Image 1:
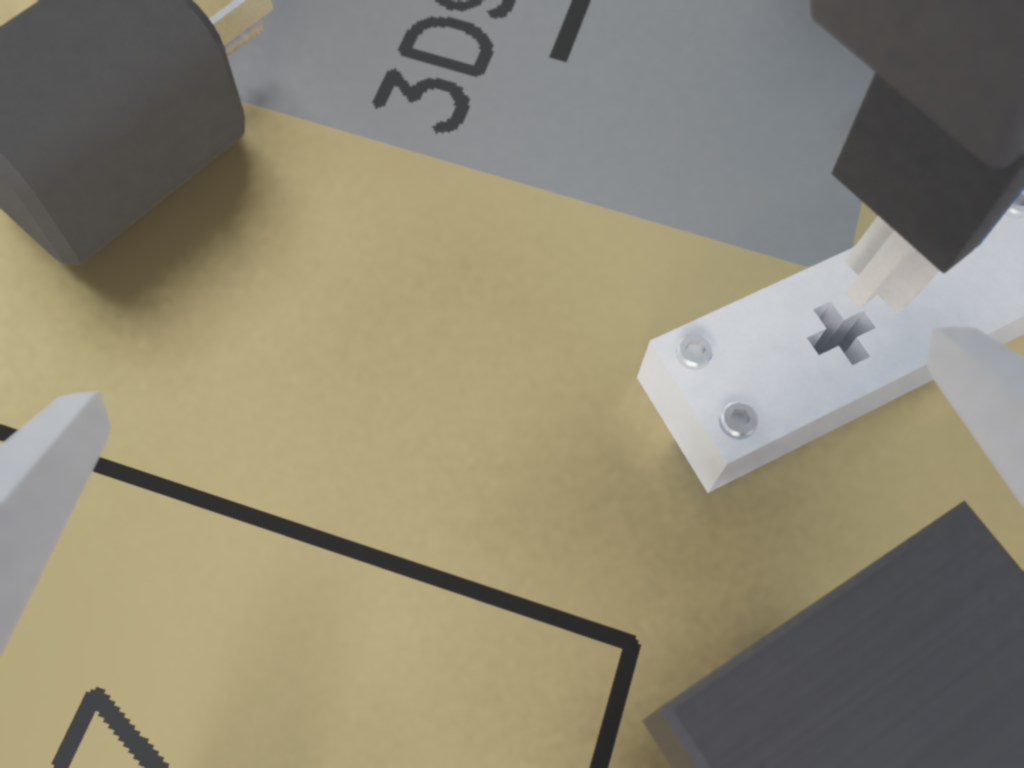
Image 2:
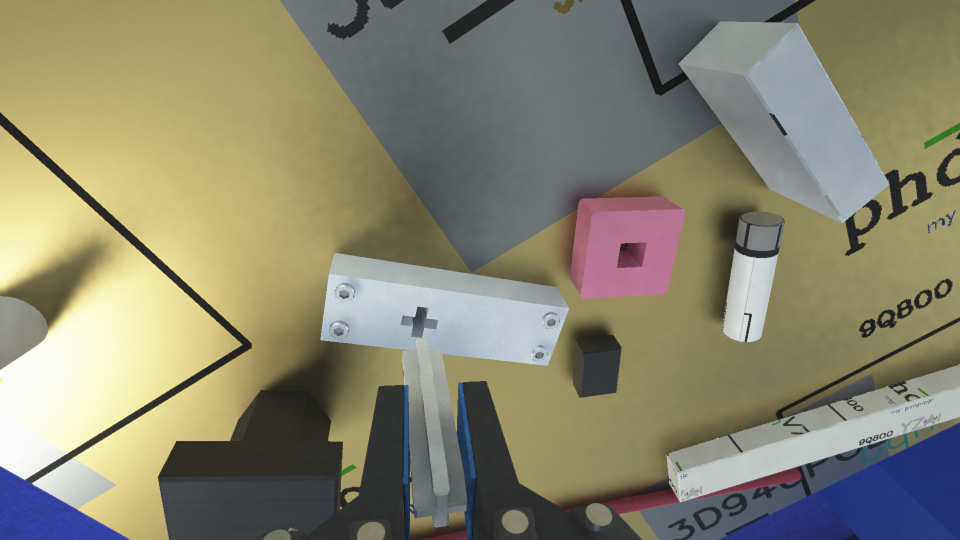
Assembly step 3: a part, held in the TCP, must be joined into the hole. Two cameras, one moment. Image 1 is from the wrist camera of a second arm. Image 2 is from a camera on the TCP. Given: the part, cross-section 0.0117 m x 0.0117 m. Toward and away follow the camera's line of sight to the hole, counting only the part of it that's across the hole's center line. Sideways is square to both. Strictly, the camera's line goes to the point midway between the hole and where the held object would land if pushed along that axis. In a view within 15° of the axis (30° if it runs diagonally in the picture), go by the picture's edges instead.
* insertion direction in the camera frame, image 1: [-0.04, 0.41, 0.91]
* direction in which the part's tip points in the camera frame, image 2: [-0.18, -0.49, 0.85]
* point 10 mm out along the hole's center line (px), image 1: (861, 305)
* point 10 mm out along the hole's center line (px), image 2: (420, 339)
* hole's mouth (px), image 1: (841, 332)
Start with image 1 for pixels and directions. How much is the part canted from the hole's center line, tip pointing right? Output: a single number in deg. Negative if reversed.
-3
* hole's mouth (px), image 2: (419, 322)
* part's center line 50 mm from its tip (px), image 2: (440, 497)
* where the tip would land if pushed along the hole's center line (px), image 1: (840, 332)
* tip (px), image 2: (421, 352)
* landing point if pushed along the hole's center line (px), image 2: (419, 322)
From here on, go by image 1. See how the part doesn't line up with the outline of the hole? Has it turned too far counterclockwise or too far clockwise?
counterclockwise
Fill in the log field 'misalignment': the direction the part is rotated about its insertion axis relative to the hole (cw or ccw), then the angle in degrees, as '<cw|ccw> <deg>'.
ccw 11
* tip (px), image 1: (875, 283)
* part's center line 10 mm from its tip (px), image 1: (902, 251)
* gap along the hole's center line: 17.0 mm
